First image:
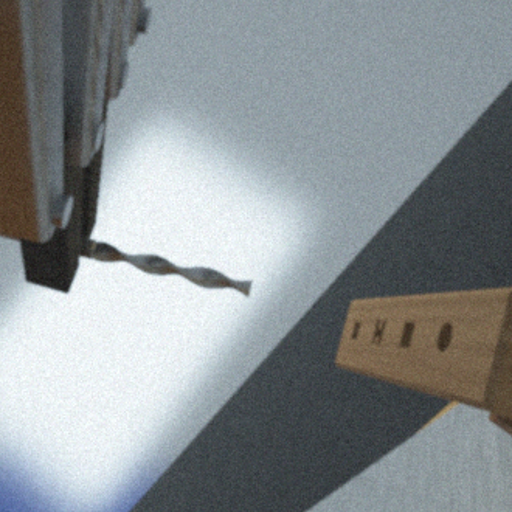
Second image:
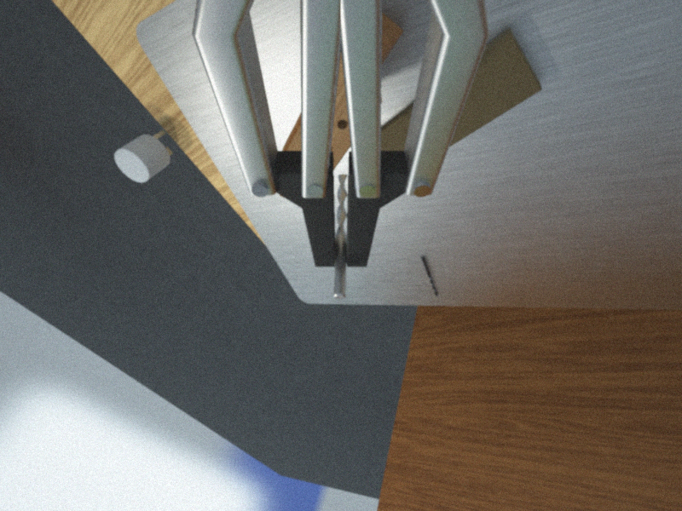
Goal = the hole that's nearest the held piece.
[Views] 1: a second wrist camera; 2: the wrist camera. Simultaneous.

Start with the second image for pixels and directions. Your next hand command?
Swing the held piece's tail end 5° toward the camera, pivoting on its leading end. Move the held piece 1.8 mm toward the camera. Then guide it straight in.
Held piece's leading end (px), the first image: [250, 288]
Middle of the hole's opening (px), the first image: [444, 337]
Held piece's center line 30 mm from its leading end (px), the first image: [104, 252]
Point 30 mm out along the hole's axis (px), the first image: [278, 291]
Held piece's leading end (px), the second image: [342, 175]
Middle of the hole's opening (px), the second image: [342, 124]
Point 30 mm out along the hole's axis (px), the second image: [342, 165]
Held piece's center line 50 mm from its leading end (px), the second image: [340, 276]
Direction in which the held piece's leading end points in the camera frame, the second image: [0.02, -0.87, 0.49]
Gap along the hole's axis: 34.8 mm
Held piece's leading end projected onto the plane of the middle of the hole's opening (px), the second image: [342, 127]
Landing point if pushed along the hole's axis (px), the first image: [439, 341]
